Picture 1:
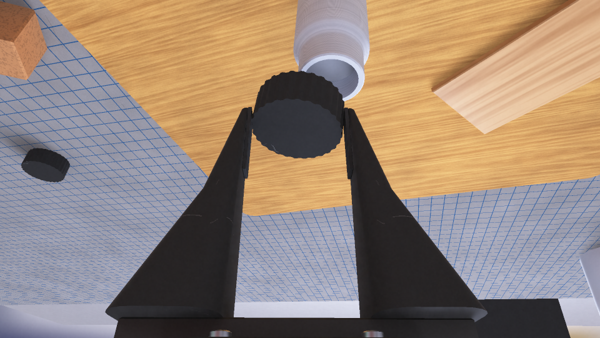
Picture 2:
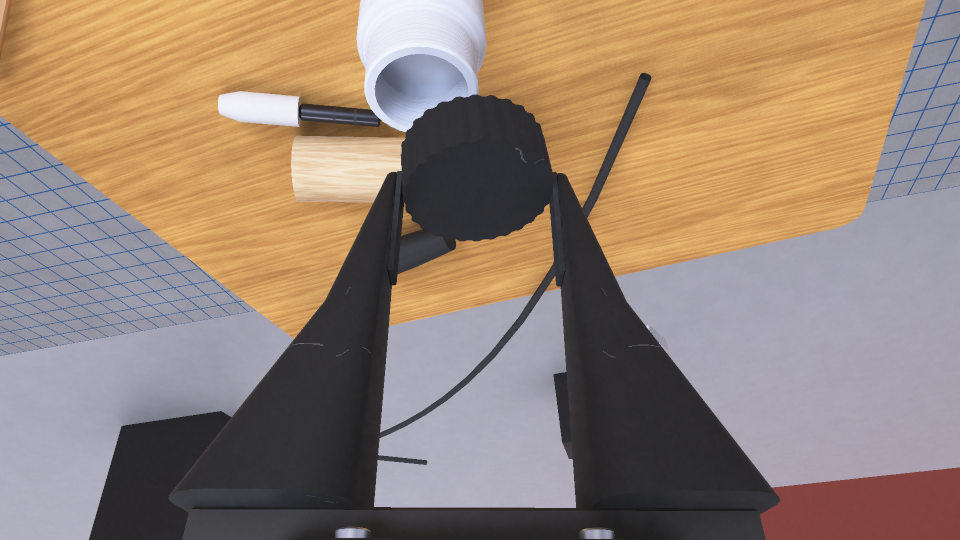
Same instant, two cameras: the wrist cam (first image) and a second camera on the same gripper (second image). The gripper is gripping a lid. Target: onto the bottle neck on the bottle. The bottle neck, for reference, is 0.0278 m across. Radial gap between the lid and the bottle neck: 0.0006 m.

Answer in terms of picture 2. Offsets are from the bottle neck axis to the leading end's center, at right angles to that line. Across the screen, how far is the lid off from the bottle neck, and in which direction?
11.8 mm to the right

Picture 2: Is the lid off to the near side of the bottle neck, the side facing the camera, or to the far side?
far

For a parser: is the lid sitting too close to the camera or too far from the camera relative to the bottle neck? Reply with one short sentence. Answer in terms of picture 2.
It is too far from the camera.

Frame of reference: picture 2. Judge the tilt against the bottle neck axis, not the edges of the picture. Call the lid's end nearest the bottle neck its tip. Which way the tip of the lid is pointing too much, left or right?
It points too much to the left.

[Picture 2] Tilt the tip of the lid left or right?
Right
